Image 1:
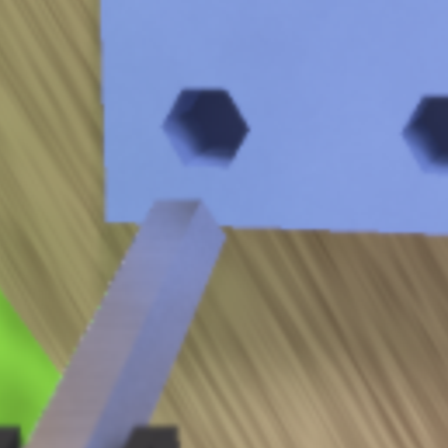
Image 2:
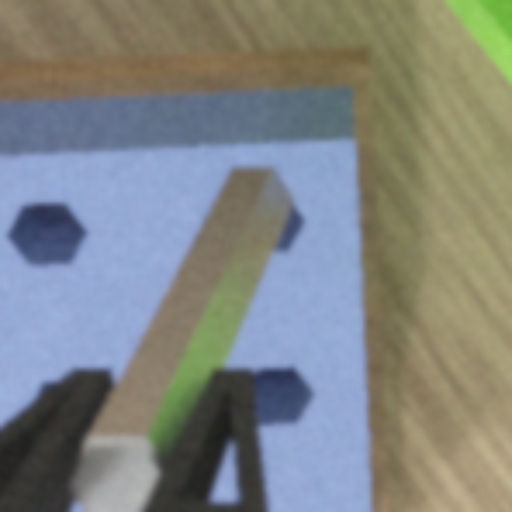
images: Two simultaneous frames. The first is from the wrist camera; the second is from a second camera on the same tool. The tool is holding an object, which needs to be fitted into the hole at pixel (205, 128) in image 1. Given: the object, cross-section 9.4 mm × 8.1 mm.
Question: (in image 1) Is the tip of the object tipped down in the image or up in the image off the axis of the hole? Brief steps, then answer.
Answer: Tip at x=181, y=234
30 mm back along its center line: x=128, y=347
If it were straight, that would be at x=84, y=309
The difference has a component of 37.2 px down in the image
At about 10.78 px/mm, that's 37.2 / 10.78 = 3.5 mm
Its back end leans asin(3.5 / 30) = 7° that way, so its tip points up in the image
=> up
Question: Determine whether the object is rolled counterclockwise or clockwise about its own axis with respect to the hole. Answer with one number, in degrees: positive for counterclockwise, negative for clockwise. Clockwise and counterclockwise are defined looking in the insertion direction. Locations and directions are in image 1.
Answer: 0
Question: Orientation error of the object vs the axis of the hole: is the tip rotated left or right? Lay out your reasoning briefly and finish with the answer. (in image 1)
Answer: Tip at x=181, y=234
30 mm back along its center line: x=128, y=347
If it were straight, that would be at x=84, y=309
The difference has a component of 41.5 px right
At about 10.72 px/mm, that's 41.5 / 10.72 = 3.9 mm
Its back end leans asin(3.9 / 30) = 7° that way, so its tip points left
=> left
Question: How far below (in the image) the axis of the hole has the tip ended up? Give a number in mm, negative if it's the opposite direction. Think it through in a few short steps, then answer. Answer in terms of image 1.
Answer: Tip at x=181, y=234, hole at x=205, y=128
Gap along the axis ≈ 11.3 mm
Pushed straight in, it lands at x=211, y=210
Its miss has a component of 82.7 px down in the image
Scale that way ≈ 9.12 px/mm
Offset = 82.7 / 9.12 = 9.1 mm
=> 9.1
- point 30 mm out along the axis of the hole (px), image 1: x=116, y=184
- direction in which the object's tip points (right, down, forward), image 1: [0.01, -0.27, 0.96]
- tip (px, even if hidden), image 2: x=255, y=197
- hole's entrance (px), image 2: x=265, y=222
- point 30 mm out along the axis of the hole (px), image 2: x=261, y=346
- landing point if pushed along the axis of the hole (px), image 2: x=257, y=156
